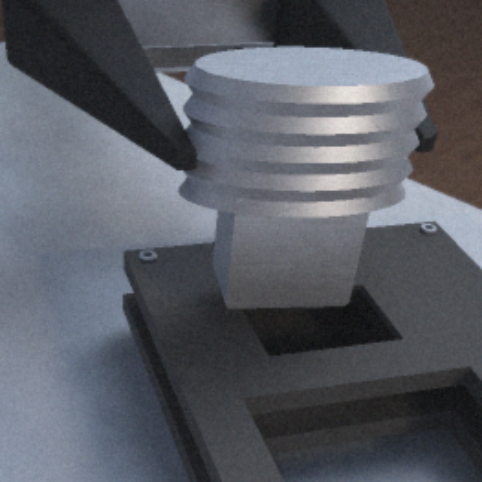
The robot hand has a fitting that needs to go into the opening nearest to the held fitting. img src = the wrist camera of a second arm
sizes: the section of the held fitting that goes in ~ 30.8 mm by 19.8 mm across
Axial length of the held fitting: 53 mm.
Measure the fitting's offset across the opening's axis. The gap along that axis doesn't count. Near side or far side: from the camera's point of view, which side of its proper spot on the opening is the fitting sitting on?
Far side
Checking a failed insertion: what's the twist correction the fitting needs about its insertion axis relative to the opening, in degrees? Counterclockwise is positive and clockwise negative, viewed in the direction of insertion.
8°
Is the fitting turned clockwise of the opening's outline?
Yes.
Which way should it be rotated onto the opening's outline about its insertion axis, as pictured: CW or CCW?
CCW
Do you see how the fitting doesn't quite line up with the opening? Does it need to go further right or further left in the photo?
It needs to go further right.
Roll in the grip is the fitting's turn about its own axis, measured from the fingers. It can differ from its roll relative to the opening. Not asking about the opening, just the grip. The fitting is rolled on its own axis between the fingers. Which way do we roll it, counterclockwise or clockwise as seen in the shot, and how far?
Counterclockwise, 8°
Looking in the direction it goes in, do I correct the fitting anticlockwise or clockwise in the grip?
anticlockwise
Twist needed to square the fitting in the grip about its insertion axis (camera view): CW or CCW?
CCW
